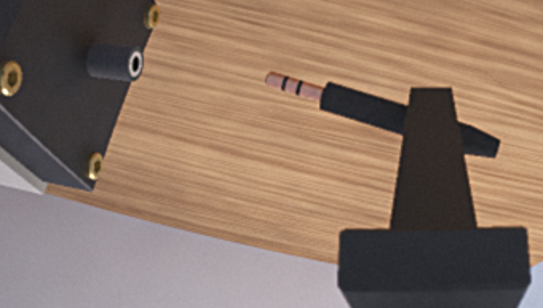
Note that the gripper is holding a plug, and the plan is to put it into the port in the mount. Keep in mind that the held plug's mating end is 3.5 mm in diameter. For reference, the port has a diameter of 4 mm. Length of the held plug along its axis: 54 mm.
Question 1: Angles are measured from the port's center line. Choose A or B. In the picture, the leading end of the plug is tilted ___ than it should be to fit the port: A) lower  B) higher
B
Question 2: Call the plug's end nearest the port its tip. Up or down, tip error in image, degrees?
Up 9°
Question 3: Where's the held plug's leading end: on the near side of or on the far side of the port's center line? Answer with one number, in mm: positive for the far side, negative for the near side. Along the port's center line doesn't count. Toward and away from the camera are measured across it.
-1.5
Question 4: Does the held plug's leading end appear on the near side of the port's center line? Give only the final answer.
Yes
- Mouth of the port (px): (135, 64)
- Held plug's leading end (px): (267, 77)
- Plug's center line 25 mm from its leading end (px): (371, 110)
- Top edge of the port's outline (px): (136, 55)
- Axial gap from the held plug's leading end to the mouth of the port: 35.1 mm
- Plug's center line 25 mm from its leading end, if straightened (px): (375, 91)
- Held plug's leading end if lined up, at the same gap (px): (268, 80)
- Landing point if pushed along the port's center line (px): (133, 61)
